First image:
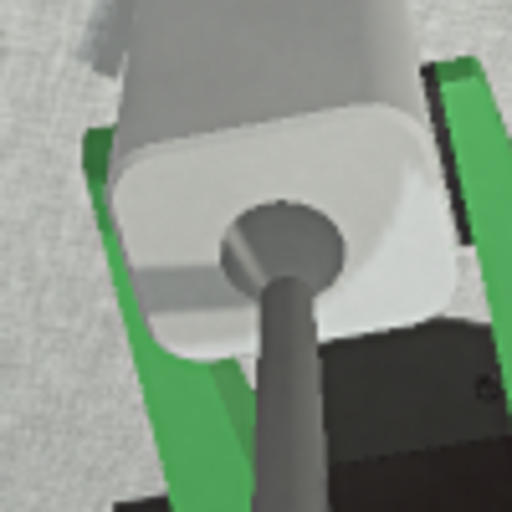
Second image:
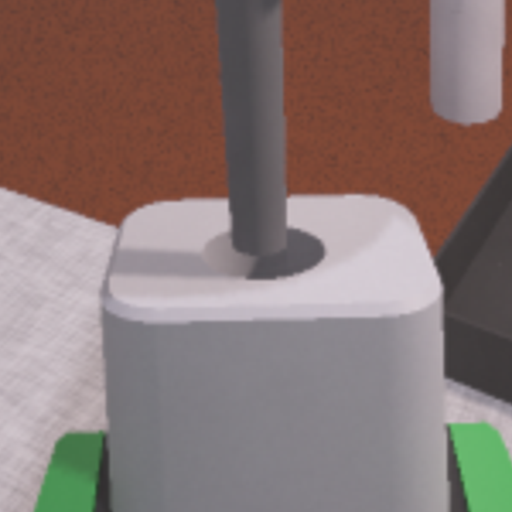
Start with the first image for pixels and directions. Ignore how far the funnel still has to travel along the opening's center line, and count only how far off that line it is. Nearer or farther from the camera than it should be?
farther

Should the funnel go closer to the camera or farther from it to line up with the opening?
Closer
